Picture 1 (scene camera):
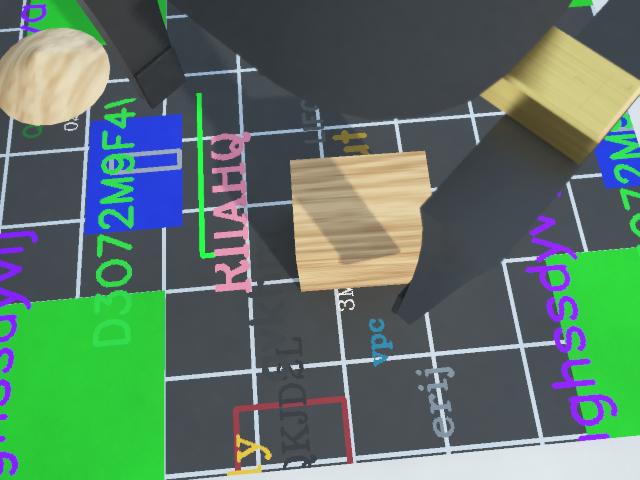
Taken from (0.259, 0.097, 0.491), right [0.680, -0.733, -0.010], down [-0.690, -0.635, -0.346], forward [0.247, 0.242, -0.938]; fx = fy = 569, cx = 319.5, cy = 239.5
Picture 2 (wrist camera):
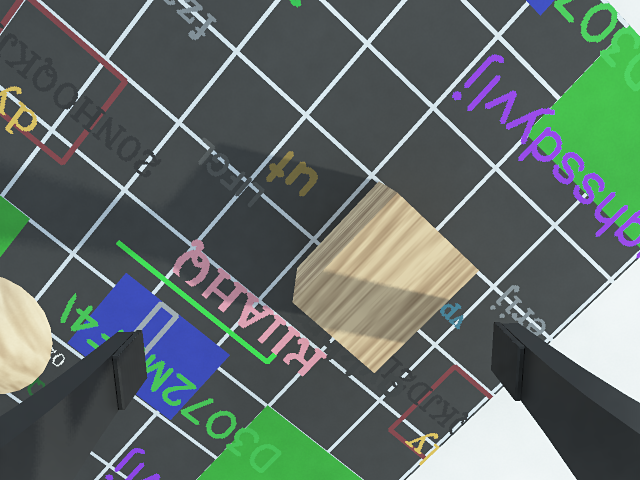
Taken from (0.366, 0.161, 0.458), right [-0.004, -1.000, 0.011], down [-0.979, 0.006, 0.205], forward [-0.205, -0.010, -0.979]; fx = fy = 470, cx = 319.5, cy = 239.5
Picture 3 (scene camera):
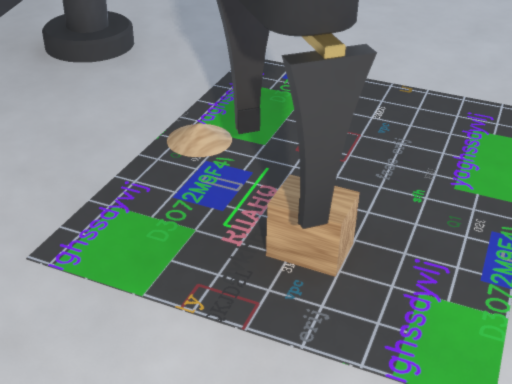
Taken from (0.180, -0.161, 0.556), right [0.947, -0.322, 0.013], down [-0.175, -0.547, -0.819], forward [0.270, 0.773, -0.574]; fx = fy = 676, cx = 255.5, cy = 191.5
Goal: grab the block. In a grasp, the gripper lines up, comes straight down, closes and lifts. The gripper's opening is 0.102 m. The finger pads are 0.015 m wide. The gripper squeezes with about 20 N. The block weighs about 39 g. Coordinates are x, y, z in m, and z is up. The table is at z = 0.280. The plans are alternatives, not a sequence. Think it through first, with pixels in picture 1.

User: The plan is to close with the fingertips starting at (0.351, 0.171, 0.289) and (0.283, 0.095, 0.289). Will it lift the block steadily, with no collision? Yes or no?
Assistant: Open fingertips: (345, 138) and (379, 397)
Their height above the table: 0.009 m
Way in: clear.
The fingers overlap it by 0.032 m from their tips.
Width at the pads: 0.034 m
Once gripped, the pads press on it head-on.
Weight: about 39 g
Center of mass: (359, 225), 0.001 m horizontally from the middle of where it's gripped
The pads can hold that.
Answer: Yes

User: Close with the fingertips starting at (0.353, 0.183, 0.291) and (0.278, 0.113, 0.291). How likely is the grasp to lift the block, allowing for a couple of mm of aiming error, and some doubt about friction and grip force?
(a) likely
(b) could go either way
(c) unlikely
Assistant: Open fingertips: (326, 115) and (329, 371)
Their height above the table: 0.011 m
Way in: clear.
The fingers overlap it by 0.029 m from their tips.
Width at the pads: 0.035 m
Once gripped, the pads press on it head-on.
Weight: about 39 g
Center of mass: (359, 225), 0.011 m horizontally from the middle of where it's gripped
The pads can hold that.
Answer: a

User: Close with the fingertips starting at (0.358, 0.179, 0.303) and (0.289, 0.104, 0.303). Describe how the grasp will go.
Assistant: Open fingertips: (344, 96) and (373, 361)
Their height above the table: 0.023 m
Way in: clear.
The fingers overlap it by 0.018 m from their tips.
Width at the pads: 0.034 m
Once gripped, the pads press on it head-on.
Weight: about 39 g
Center of mass: (359, 225), 0.001 m horizontally from the middle of where it's gripped
The pads can hold that.
Answer: It's held firmly, and lifts cleanly.

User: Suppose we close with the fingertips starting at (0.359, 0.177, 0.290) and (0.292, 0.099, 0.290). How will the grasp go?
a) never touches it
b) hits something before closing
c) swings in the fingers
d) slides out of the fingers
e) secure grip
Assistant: Open fingertips: (348, 116) and (386, 368)
Their height above the table: 0.010 m
Way in: clear.
The fingers overlap it by 0.030 m from their tips.
Width at the pads: 0.034 m
Once gripped, the pads press on it head-on.
Weight: about 39 g
Center of mass: (359, 225), 0.003 m horizontally from the middle of where it's gripped
The pads can hold that.
Answer: e

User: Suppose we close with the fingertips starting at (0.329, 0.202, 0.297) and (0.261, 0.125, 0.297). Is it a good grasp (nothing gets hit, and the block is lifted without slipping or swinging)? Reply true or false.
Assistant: Open fingertips: (250, 118) and (267, 381)
Their height above the table: 0.017 m
Way in: clear.
Between the pads: nothing. They close 0.006 m to the side of it.
Answer: false

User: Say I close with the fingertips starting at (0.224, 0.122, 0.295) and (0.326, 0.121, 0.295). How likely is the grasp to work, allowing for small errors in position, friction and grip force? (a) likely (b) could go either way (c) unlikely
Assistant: Open fingertips: (194, 479) and (402, 257)
Their height above the table: 0.015 m
Way in: a finger hits the block at (397, 215).
Answer: c
